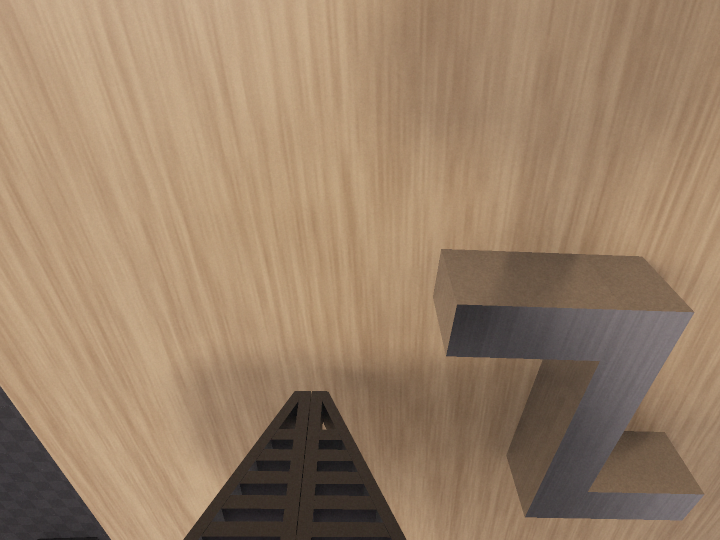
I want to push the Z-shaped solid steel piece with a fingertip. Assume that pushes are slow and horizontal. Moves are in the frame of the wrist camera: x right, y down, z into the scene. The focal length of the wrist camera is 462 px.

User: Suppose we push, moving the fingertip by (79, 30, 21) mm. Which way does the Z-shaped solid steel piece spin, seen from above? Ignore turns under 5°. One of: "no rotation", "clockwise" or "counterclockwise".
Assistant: counterclockwise

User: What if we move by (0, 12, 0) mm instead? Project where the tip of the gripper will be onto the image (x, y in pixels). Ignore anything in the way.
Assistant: (312, 448)
